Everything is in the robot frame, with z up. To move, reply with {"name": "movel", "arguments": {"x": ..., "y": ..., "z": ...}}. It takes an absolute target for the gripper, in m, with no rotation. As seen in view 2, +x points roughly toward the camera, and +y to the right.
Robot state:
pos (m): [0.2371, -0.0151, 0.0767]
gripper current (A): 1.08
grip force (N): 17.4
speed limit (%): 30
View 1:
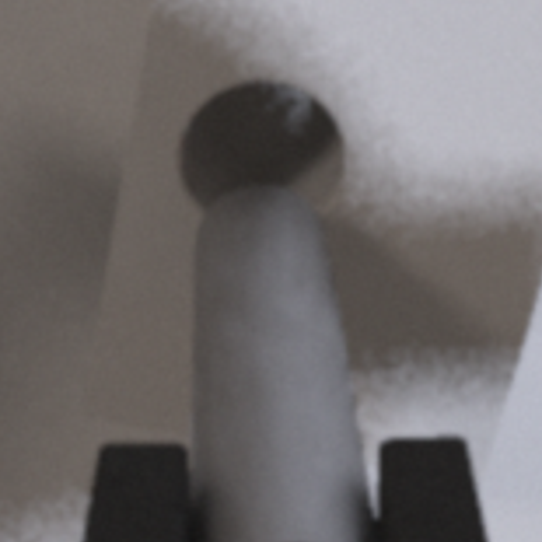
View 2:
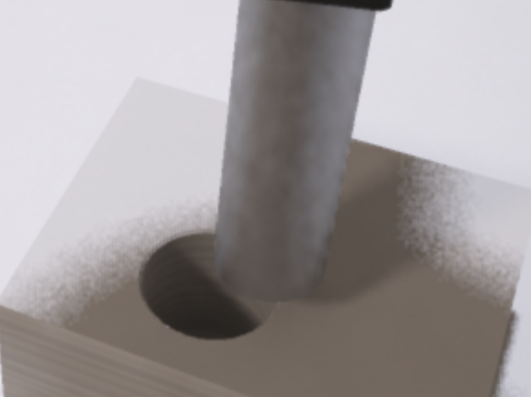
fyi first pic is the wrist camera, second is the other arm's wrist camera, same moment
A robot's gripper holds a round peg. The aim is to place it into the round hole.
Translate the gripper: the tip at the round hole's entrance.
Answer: {"name": "movel", "arguments": {"x": 0.2359, "y": -0.0218, "z": 0.0715}}
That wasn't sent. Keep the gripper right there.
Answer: {"name": "movel", "arguments": {"x": 0.2371, "y": -0.0151, "z": 0.0767}}
